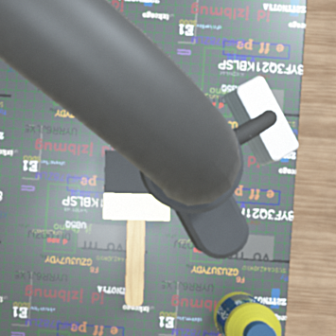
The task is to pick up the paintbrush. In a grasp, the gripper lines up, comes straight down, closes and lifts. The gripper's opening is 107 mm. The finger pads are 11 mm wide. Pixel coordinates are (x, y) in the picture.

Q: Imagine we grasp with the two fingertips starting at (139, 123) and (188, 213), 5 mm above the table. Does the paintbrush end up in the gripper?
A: No.
